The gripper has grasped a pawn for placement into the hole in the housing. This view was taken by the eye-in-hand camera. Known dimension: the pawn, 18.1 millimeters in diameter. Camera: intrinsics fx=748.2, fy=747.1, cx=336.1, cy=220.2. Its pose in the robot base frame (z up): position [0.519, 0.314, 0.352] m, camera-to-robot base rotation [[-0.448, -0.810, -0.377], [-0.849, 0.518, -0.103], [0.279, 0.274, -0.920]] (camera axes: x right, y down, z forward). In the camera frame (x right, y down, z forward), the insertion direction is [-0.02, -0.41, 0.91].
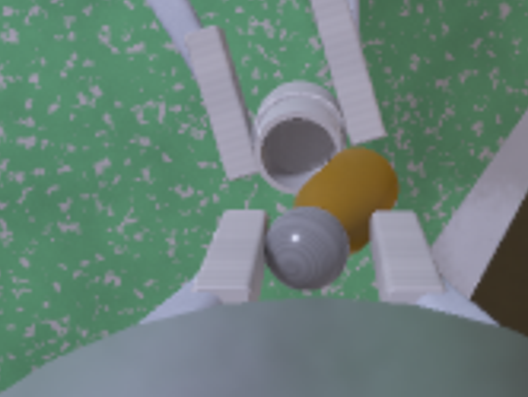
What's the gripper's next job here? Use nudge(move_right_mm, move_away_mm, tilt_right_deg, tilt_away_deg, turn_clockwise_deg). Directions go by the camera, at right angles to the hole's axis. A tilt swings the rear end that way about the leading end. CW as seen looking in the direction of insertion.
nudge(-14.7, -3.3, 20, 0, 0)

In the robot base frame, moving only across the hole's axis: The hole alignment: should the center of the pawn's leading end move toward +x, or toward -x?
+x

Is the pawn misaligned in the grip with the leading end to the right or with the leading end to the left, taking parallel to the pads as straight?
right

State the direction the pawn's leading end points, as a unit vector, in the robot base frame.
[-0.15, -0.57, -0.81]

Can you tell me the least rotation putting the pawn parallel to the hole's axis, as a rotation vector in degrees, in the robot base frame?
[18, -8, 3]

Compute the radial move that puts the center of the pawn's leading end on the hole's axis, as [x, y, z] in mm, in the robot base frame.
[9.3, 11.3, -3.5]

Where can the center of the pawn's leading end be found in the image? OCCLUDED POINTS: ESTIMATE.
(361,184)

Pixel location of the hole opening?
(298,154)

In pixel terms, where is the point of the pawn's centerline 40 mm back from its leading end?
(296,260)

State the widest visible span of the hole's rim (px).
75 px

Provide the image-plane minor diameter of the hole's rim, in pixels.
71 px

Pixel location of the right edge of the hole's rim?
(336,153)

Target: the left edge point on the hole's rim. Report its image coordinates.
(260,155)

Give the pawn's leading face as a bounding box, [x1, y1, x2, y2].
[326, 149, 396, 218]

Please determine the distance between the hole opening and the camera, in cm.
18.3 cm

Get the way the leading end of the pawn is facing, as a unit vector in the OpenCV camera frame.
[0.33, -0.39, 0.86]

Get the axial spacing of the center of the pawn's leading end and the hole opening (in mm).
12.4 mm

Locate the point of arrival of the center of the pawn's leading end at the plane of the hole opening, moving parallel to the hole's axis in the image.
(359,165)
